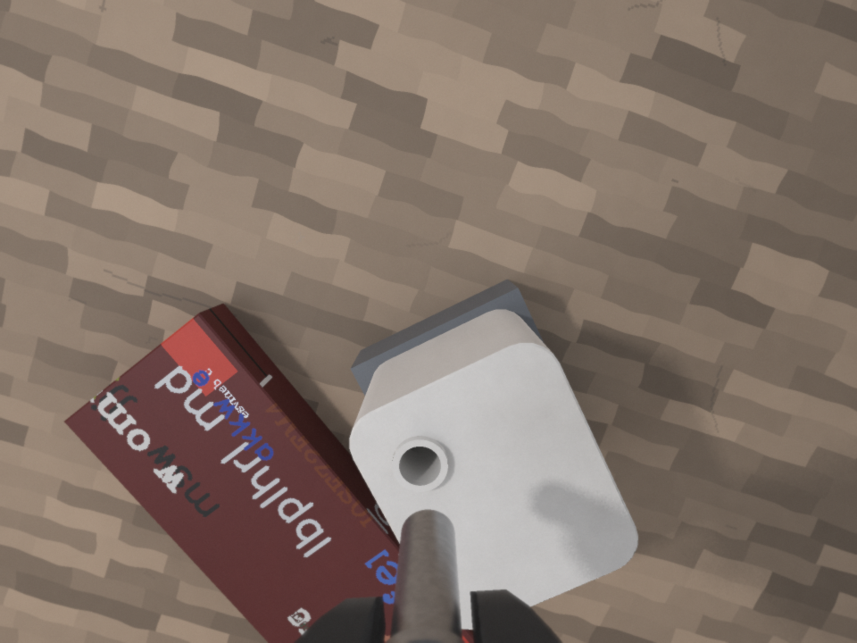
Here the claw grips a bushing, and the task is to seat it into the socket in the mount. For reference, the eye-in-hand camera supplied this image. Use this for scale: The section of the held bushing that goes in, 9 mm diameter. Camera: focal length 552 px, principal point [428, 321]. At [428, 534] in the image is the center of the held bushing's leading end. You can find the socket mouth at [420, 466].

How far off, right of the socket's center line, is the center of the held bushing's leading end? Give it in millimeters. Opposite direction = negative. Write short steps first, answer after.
Tip at [428, 534], socket at [420, 466]
Gap along the axis ≈ 30.5 mm
Pushed straight in, it lands at [429, 456]
Its miss has a component of 9.0 px right
Scale that way ≈ 4.53 px/mm
Offset = 9.0 / 4.53 = 2.0 mm
Final answer: 2.0
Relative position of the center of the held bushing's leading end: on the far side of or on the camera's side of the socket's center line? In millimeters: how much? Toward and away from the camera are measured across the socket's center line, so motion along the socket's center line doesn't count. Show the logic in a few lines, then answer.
Tip at [428, 534], socket at [420, 466]
Gap along the axis ≈ 30.5 mm
Pushed straight in, it lands at [429, 456]
Its miss has a component of 9.6 px towards the camera
Scale that way ≈ 4.25 px/mm
Offset = 9.6 / 4.25 = 2.3 mm
Final answer: 2.3 mm to the camera's side
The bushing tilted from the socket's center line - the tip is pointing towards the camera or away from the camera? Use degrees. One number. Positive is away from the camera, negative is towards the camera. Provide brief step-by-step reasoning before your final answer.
Tip at [428, 534]
20 mm back along its center line: [426, 620]
If it were straight, that would be at [426, 620]
The difference has a component of 0.0 px towards the camera
At about 6.8 px/mm, that's 0.0 / 6.8 = 0.0 mm
Its tail end leans asin(0.0 / 20) = 0° that way
Final answer: 0
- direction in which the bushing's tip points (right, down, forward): [0.01, -0.18, 0.98]
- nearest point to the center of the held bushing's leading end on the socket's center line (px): [415, 546]
